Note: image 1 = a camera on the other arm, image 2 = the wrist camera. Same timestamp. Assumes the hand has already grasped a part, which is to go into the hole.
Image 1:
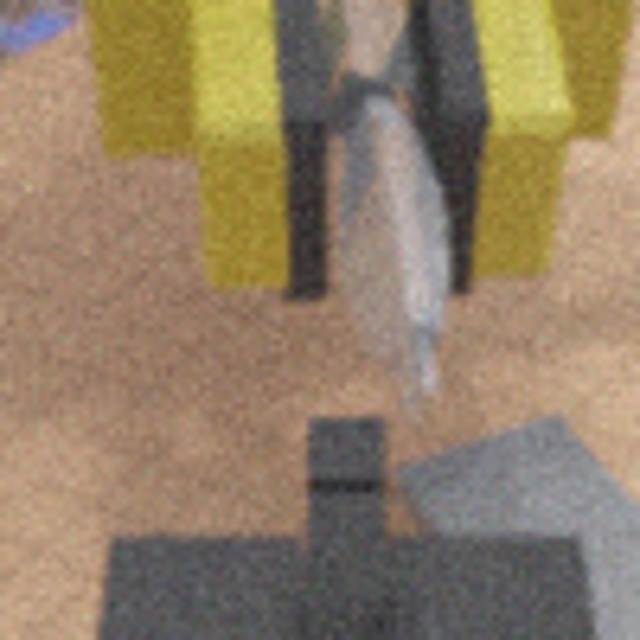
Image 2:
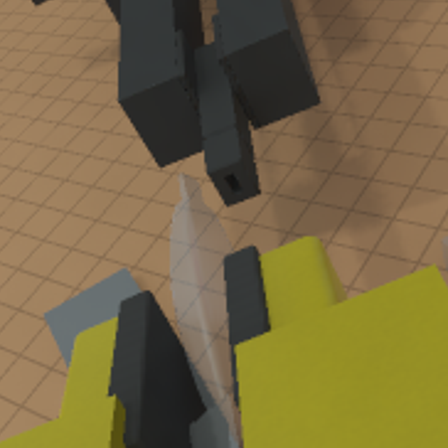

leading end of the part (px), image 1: (421, 406)
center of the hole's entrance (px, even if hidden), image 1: (347, 456)
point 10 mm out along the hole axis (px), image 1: (347, 388)
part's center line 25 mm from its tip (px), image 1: (394, 254)
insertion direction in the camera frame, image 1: [0.00, 0.67, -0.74]
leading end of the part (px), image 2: (188, 179)
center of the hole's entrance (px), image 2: (233, 184)
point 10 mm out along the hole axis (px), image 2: (238, 222)
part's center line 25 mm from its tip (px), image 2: (208, 280)
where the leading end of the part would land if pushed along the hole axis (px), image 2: (188, 177)
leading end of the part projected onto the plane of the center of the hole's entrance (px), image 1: (421, 410)

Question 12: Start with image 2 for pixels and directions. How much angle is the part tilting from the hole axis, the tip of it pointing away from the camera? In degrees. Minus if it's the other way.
0

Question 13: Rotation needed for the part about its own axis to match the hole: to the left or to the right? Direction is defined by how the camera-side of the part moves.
right

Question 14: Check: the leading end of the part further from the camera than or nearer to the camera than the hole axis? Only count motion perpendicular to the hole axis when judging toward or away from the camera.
nearer

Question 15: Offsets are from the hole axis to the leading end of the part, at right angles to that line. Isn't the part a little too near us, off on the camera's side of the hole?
Yes

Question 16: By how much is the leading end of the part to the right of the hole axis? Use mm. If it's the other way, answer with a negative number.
-7.6

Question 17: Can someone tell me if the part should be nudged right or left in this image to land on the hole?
It should be nudged right.

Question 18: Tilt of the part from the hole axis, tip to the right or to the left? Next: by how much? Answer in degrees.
left, 4°

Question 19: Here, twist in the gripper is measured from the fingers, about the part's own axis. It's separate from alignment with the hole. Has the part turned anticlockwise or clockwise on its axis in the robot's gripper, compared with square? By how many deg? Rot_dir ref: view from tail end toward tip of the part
Can't tell exactly from this view: probably between 10° anticlockwise and 44° anticlockwise. A closer look or another angle would help.

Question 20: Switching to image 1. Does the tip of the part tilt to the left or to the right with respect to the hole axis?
right
